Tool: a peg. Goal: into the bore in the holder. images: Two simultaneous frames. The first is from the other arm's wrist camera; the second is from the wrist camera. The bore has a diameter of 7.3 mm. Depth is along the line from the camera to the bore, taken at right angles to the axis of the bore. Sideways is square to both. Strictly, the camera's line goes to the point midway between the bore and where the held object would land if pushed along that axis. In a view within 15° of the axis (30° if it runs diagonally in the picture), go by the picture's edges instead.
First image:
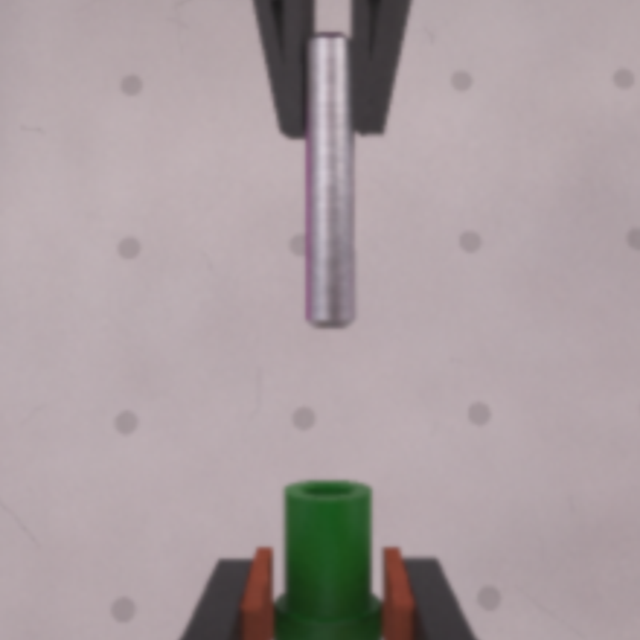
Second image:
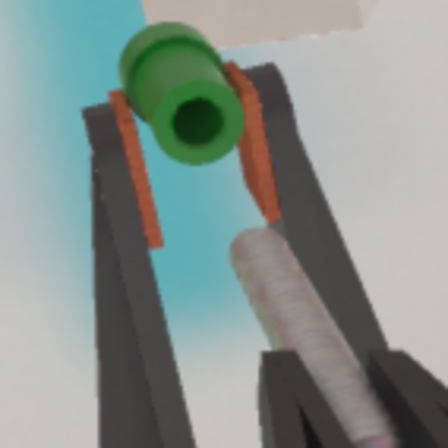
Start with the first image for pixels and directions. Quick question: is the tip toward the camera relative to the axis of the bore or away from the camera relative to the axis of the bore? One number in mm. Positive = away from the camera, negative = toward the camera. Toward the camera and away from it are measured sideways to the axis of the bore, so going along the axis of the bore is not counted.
-7.1

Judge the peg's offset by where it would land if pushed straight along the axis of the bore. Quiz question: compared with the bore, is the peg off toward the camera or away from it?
Toward it

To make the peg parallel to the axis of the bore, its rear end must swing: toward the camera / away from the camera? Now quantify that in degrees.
0 deg

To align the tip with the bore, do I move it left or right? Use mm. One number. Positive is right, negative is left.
-0.4
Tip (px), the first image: [330, 327]
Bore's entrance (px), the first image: [327, 489]
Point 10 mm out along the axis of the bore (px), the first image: [327, 420]
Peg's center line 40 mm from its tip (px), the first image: [329, 41]
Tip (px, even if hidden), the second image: [254, 248]
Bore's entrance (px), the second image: [198, 123]
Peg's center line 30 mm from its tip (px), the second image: [338, 401]
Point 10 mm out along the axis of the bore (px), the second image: [214, 151]
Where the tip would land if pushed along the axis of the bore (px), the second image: [211, 167]
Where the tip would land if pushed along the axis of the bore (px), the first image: [330, 500]
